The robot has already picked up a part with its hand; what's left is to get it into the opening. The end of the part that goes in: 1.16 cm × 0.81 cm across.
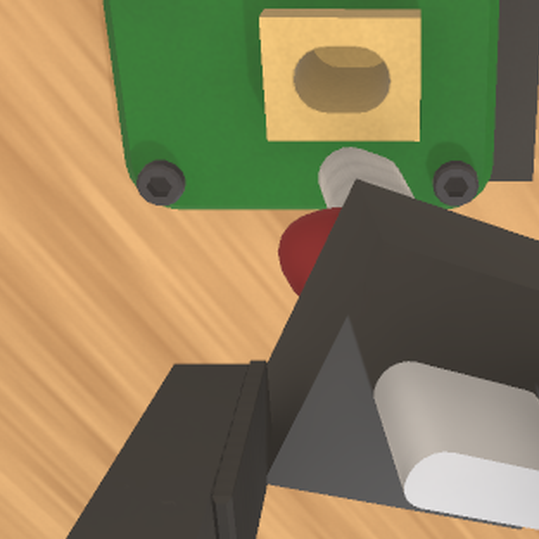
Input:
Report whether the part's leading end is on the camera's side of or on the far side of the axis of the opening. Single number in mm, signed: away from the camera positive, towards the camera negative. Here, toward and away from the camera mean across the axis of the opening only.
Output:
12
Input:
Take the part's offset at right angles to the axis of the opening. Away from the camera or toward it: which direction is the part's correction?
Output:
Toward the camera.
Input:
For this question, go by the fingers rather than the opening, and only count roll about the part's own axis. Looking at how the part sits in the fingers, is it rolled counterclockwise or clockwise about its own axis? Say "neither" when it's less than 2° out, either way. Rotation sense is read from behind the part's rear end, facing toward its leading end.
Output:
Clockwise
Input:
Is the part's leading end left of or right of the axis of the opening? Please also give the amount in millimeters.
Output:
Right, 5 mm
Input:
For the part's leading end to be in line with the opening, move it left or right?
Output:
Left
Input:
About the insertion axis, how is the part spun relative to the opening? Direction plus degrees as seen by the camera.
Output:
CW 26°
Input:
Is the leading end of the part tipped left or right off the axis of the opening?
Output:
Left
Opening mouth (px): [341, 81]
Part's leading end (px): [359, 177]
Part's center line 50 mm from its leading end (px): [469, 422]
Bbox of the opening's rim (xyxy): [293, 47, 389, 113]
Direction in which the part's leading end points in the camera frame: [-0.27, -0.38, 0.89]
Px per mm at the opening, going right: 7.6
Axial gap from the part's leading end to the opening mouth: 3 mm
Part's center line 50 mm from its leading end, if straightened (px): [322, 436]
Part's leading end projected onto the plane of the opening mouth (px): [361, 167]
